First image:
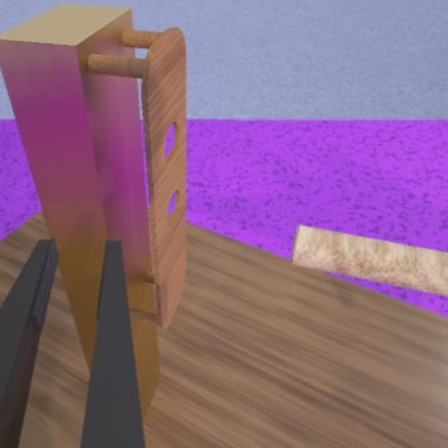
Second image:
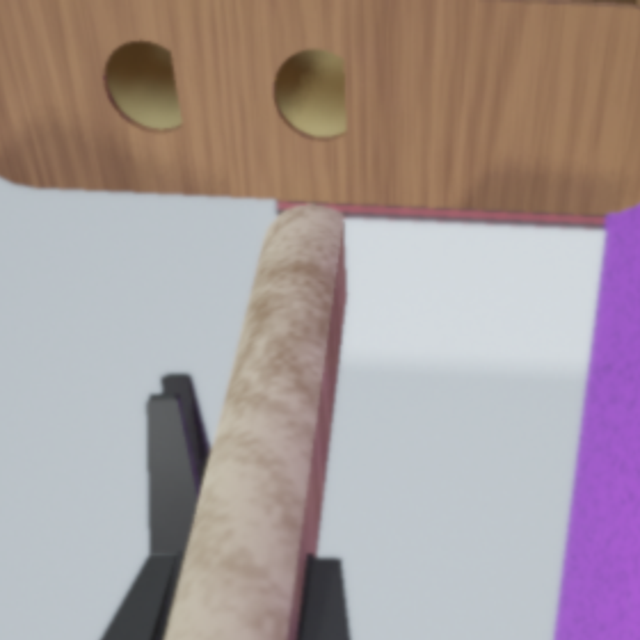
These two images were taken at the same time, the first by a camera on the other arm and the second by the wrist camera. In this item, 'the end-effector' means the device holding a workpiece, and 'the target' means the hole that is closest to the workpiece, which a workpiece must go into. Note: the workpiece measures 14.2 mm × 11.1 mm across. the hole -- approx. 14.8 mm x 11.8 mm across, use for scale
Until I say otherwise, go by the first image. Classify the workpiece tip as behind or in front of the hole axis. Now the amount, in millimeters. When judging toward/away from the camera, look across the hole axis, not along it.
behind, 1.8 mm

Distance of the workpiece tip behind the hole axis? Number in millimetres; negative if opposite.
1.8

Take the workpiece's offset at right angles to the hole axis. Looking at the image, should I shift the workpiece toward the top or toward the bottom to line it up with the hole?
Shift it toward the top of the image.

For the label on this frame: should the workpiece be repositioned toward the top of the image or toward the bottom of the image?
Top

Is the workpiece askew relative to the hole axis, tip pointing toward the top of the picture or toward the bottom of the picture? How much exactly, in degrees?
0 deg
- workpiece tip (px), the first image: [293, 244]
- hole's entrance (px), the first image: [173, 209]
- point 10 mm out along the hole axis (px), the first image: [199, 214]
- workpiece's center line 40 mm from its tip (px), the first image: [417, 269]
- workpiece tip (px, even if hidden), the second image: [316, 253]
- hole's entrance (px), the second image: [318, 96]
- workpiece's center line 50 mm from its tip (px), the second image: [273, 507]
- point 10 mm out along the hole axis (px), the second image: [311, 124]
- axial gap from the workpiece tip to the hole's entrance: 45.2 mm
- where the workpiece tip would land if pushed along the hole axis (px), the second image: [345, 106]
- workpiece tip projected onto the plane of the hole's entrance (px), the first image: [172, 220]
